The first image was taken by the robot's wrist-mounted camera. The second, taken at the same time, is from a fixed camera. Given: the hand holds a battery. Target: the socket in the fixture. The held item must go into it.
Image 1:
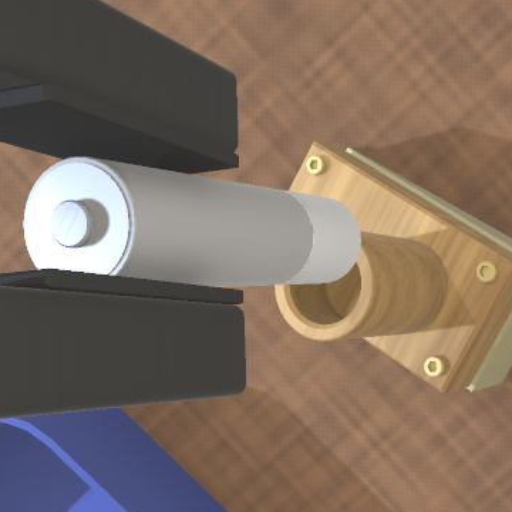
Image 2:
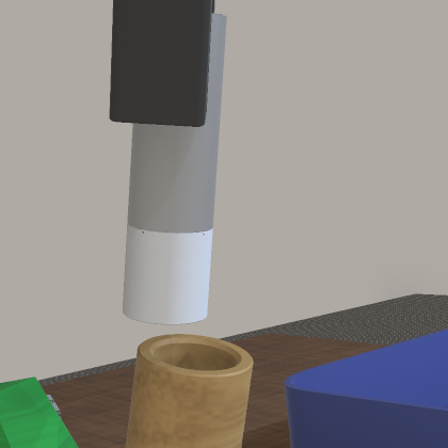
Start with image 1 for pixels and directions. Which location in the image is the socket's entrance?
(322, 283)
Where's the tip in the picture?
(322, 240)
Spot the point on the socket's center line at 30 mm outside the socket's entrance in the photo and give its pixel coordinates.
(234, 280)
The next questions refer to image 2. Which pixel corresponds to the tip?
(164, 314)
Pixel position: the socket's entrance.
(195, 353)
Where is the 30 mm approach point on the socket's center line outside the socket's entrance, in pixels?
(212, 225)
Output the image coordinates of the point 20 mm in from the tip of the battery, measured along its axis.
(170, 223)
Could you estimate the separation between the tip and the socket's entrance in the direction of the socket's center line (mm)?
11.0
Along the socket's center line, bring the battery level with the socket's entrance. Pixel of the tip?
(158, 362)
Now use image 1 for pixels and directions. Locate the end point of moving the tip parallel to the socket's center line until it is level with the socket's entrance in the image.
(350, 243)
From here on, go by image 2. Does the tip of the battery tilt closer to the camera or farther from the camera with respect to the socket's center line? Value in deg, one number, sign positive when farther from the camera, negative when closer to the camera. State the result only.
-3
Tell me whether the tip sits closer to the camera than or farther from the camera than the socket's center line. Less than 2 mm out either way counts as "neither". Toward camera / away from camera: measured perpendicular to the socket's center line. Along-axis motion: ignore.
closer
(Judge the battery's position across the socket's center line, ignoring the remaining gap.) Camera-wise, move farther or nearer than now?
Farther
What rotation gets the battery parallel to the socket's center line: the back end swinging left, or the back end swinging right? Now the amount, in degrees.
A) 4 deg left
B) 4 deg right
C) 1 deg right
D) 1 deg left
B
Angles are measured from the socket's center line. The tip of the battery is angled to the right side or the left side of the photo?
It is angled to the right side.
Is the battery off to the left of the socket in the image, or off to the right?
It's off to the left.
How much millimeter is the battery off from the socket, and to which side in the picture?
7.9 mm to the left
